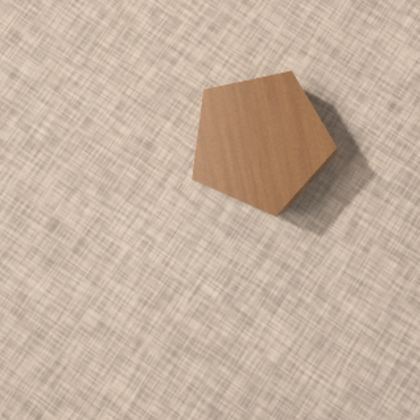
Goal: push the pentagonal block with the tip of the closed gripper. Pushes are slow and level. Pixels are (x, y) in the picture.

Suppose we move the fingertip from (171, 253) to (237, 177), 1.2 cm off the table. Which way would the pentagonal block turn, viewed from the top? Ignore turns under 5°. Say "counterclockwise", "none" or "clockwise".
none
